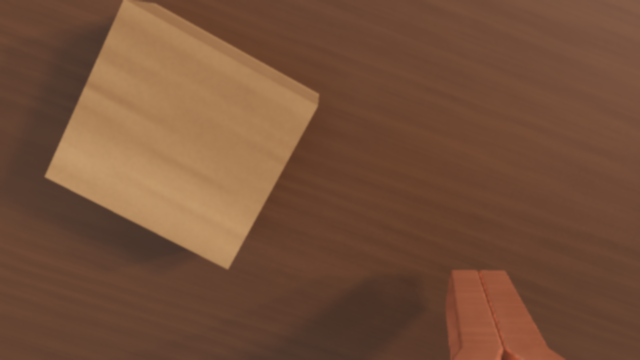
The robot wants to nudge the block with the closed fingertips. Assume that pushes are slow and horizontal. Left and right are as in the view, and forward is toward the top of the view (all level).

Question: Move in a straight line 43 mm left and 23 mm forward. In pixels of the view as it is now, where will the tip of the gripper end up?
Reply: (247, 173)

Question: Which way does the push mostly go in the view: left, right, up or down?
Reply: left

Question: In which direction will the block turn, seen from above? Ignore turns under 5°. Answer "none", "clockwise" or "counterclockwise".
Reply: none
